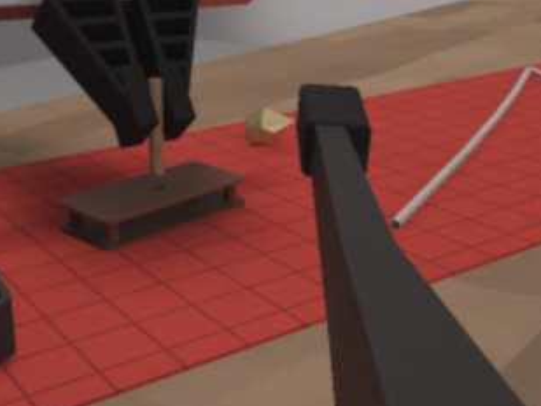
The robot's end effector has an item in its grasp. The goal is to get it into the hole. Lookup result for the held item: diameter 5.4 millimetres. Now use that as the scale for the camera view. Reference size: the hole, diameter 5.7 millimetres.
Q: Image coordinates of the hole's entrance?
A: [157, 187]
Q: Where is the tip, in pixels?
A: [157, 174]
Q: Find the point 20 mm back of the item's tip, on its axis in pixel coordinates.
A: [155, 122]
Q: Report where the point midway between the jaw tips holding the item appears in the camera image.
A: [158, 133]
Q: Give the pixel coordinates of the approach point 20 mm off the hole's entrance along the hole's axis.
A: [154, 136]
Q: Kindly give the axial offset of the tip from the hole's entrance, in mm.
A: 5.1 mm
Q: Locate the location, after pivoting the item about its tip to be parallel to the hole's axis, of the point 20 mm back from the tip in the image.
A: [153, 123]
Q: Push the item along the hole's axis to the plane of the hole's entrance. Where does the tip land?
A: [157, 187]
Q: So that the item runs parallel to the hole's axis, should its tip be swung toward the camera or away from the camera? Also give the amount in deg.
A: Away, 5°
